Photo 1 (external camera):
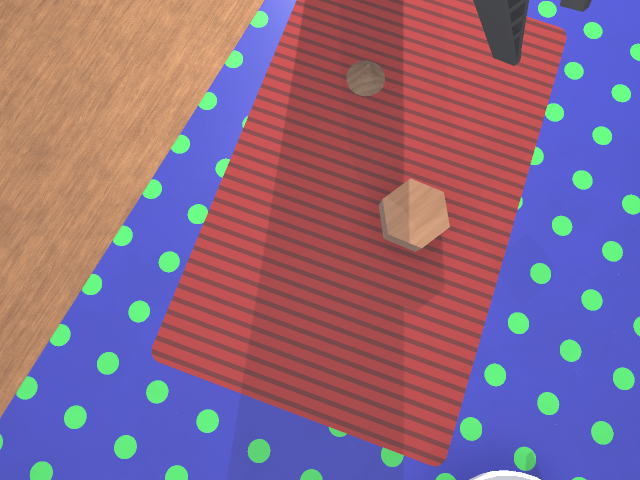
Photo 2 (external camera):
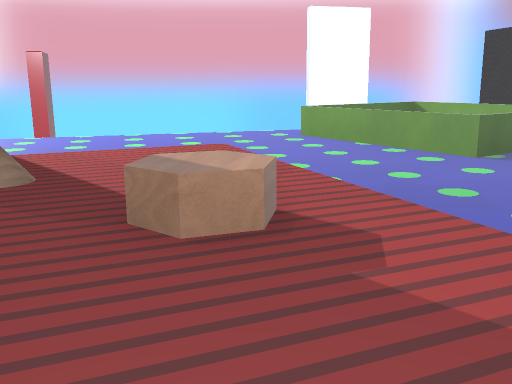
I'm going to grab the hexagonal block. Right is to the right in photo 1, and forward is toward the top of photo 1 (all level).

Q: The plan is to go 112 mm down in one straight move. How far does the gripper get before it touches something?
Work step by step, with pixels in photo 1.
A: Path of the gripper's tip: [540, 32] to [476, 111]
Height above the table: 137 mm to 25 mm
Nothing is in the way.
Answer: All the way
